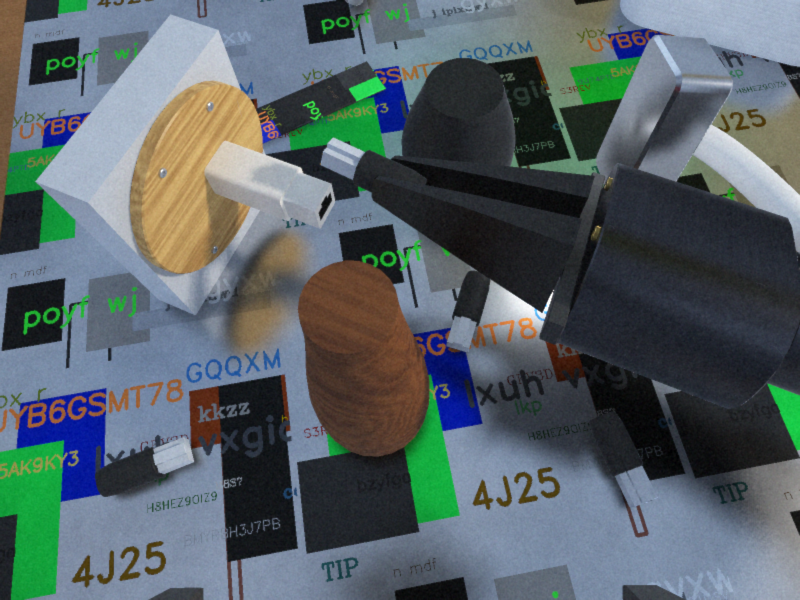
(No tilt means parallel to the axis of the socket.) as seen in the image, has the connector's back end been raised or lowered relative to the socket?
it's been lowered.
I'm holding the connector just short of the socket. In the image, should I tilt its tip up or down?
Down
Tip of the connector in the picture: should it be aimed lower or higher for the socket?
lower
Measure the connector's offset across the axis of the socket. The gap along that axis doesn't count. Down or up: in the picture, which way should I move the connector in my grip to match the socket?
down
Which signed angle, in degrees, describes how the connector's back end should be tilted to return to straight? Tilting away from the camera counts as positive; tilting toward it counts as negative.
-6°
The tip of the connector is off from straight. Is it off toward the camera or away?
toward
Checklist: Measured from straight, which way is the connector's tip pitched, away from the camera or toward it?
The tip is pitched 6° toward the camera.
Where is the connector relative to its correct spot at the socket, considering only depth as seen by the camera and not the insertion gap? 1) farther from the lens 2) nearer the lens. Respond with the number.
2
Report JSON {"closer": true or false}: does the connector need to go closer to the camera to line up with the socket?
{"closer": false}
